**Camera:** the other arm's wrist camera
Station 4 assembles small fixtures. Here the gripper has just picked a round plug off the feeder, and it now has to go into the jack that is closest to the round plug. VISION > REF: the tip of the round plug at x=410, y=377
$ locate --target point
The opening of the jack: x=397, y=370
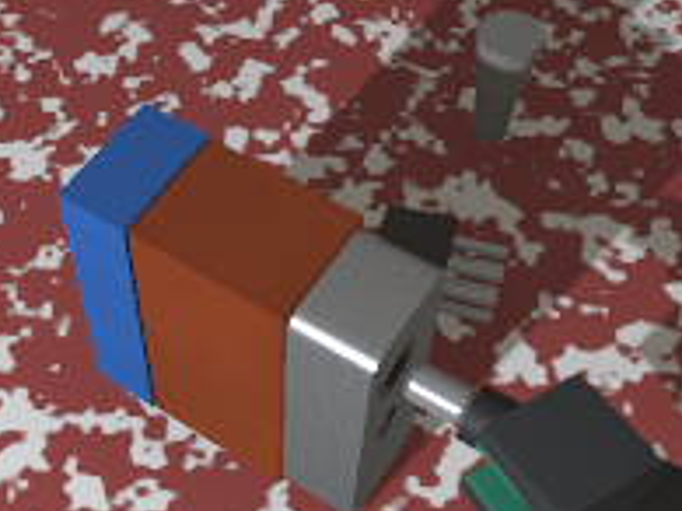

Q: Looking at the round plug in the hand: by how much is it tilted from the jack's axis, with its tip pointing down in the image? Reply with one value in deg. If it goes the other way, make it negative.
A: 0
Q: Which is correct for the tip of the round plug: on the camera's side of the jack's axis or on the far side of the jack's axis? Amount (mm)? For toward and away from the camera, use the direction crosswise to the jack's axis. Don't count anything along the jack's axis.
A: Hard to tell from this view: somewhere between 2 mm to the camera's side and 14 mm to the far side. I'd look again from closer, or from another side.
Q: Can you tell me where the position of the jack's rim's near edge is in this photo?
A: x=393, y=368
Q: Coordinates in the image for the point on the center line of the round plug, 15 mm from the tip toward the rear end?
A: x=474, y=413
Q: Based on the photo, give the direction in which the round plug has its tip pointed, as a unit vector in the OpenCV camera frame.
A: [-0.81, -0.46, 0.36]
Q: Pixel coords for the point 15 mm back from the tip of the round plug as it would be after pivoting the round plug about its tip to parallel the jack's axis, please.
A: x=474, y=413
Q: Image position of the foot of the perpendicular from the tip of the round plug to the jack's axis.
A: x=408, y=376
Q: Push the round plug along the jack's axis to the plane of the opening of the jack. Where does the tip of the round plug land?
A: x=399, y=371
